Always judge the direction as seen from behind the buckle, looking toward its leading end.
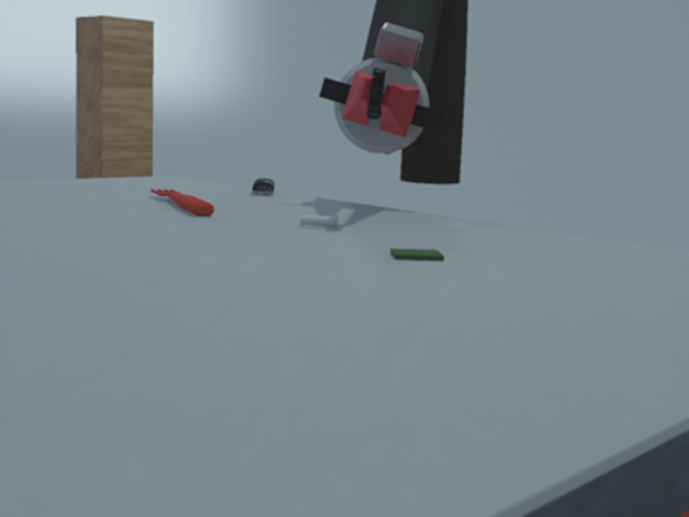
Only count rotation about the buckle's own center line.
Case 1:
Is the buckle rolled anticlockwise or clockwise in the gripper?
clockwise
